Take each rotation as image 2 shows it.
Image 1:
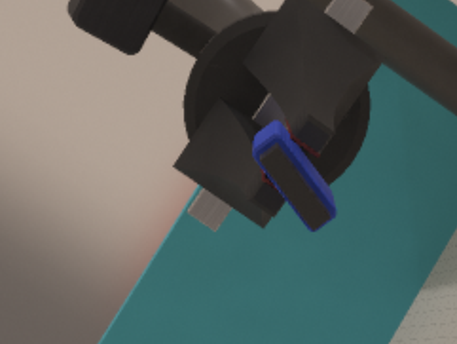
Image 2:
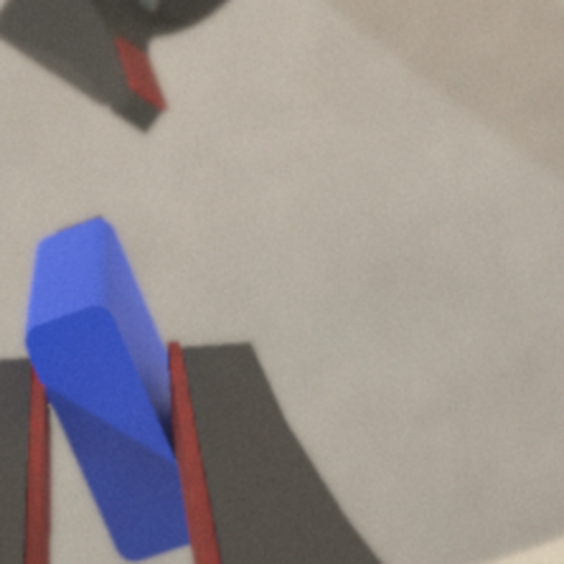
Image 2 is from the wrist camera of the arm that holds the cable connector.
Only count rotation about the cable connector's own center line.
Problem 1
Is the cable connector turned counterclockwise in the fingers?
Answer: Yes

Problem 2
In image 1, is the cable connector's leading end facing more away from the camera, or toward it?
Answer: Toward
